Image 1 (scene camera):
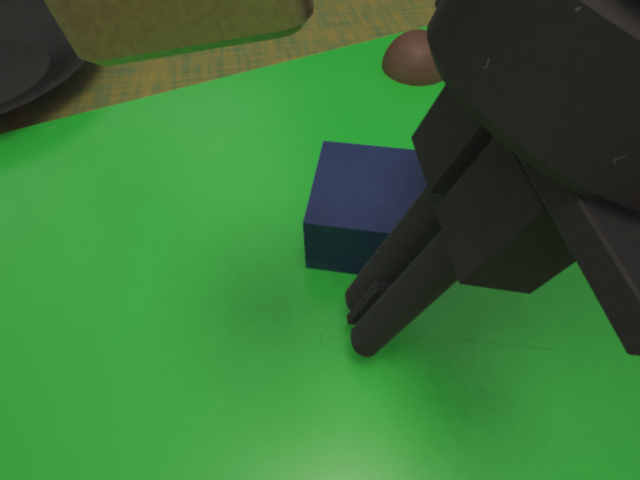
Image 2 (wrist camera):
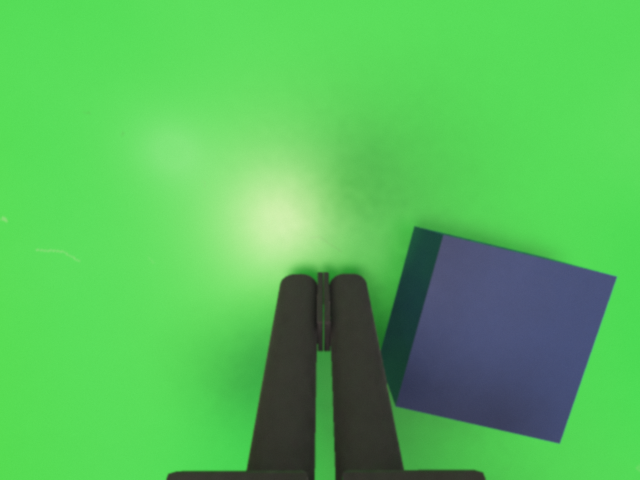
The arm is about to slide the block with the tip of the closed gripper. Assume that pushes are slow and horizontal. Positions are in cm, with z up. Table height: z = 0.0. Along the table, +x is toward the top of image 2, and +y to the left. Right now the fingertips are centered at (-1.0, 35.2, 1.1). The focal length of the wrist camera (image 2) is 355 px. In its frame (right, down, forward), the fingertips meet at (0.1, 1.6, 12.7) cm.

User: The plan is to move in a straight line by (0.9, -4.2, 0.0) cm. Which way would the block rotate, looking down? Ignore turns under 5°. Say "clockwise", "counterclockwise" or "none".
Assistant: clockwise

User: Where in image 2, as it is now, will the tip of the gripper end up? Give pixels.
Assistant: (440, 260)

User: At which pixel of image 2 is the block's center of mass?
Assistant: (479, 323)

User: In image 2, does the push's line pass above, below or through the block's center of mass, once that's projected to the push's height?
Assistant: Above it
